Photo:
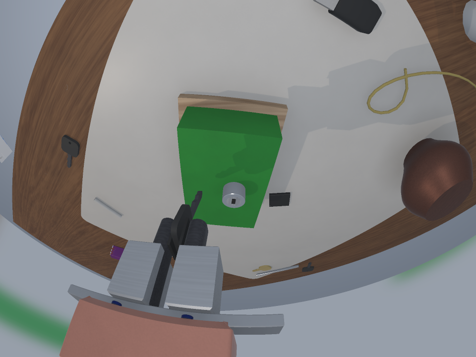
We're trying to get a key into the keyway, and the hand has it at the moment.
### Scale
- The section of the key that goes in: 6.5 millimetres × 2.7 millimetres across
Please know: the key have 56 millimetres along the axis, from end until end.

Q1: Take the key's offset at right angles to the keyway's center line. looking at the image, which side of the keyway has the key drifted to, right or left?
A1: left
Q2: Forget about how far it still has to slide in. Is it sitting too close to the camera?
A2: Yes
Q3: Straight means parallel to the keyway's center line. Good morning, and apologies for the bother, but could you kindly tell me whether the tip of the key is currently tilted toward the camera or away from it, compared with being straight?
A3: Away
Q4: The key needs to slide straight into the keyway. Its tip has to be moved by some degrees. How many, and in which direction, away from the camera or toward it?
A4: 15 degrees, toward the camera.
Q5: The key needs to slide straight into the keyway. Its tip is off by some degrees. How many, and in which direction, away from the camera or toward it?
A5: 15 degrees, away from the camera.
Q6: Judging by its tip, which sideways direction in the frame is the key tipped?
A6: Right
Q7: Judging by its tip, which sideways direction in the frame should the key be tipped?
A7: Left
